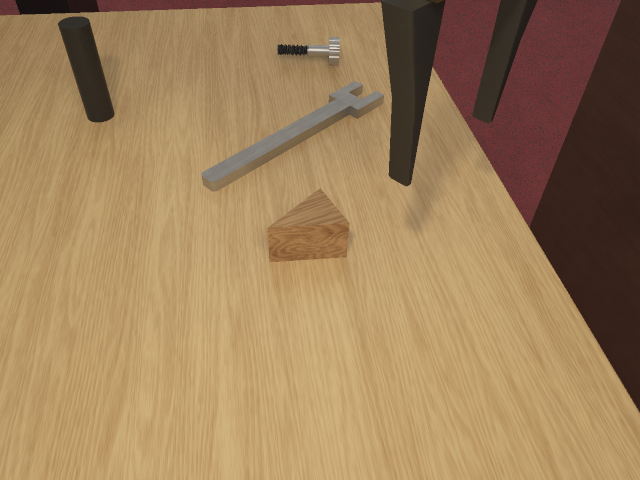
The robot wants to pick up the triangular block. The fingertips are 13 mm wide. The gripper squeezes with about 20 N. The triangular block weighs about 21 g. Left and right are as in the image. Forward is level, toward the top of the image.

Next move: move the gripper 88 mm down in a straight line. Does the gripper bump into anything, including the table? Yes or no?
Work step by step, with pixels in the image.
Path of the gripper's tip: [443, 148] to [419, 255]
Height above the table: 106 mm to 19 mm
Nothing is in the way.
Answer: No
